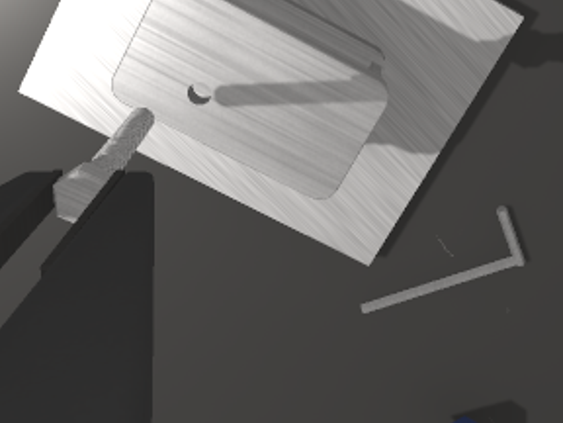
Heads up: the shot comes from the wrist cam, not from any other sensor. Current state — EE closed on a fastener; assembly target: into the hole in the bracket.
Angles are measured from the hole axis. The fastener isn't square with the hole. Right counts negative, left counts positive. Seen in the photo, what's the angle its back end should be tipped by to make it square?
5°
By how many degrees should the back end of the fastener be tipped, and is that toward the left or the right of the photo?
5°, toward the left.
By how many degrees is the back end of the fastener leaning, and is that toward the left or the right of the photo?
5°, toward the right.
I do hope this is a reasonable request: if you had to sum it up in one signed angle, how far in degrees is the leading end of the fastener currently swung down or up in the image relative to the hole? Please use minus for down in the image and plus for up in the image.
-4°
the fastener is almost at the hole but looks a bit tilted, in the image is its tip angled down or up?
its tip is angled down.
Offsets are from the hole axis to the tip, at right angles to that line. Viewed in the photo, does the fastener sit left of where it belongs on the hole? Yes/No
Yes
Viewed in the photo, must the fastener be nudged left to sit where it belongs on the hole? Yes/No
No
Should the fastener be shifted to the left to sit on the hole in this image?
No
